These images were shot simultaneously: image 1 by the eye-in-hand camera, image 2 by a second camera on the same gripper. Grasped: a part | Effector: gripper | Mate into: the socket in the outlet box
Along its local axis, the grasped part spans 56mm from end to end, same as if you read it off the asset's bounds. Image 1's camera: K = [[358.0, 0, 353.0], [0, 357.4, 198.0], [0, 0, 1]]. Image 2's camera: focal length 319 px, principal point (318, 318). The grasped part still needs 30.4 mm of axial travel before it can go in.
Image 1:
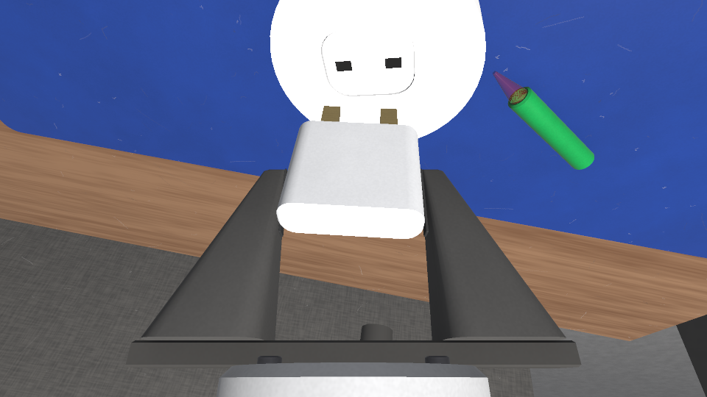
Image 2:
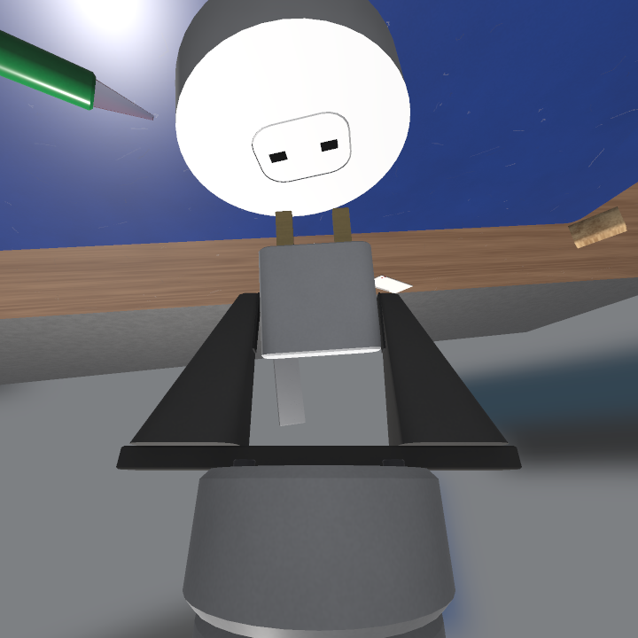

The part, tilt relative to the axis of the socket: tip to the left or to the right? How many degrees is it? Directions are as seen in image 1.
Left, 3.0°
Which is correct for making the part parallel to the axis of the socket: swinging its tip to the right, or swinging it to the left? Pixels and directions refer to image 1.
Right
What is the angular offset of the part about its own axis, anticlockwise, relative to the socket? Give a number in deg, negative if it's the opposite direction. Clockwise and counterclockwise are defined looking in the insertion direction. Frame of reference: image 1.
-8.5
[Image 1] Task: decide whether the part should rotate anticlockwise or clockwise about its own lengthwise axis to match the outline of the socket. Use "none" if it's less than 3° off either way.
Anticlockwise
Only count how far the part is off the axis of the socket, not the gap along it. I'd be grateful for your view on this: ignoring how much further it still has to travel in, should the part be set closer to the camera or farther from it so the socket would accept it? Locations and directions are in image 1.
closer
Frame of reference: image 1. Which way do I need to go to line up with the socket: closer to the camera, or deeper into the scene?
Closer to the camera.
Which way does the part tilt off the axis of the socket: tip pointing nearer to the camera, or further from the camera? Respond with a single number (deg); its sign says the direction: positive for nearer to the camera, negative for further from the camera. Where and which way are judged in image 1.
-4.8
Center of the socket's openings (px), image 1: (368, 64)
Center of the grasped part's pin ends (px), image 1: (360, 111)
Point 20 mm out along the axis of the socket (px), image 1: (363, 92)
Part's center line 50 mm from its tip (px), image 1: (351, 207)
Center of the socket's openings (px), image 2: (303, 151)
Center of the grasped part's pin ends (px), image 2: (312, 211)
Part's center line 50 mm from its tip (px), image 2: (320, 338)
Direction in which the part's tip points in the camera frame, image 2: [-0.07, -0.98, 0.20]
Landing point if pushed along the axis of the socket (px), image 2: (303, 148)
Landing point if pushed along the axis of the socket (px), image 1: (368, 67)
